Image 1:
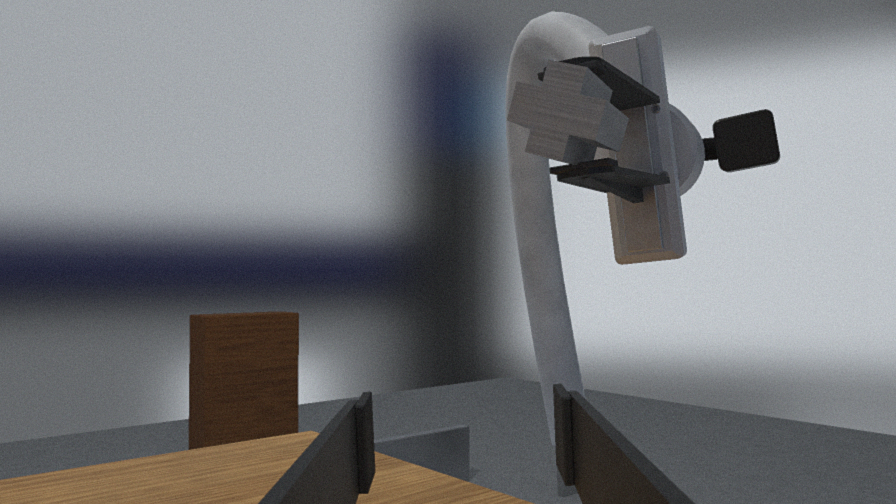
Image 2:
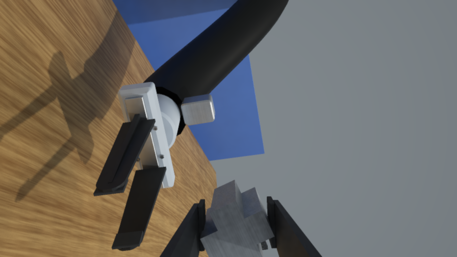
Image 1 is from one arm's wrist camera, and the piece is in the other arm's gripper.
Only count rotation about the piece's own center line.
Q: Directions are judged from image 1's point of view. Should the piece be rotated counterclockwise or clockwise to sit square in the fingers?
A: counterclockwise
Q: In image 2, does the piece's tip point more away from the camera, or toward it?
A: away
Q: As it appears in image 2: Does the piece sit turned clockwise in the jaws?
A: no
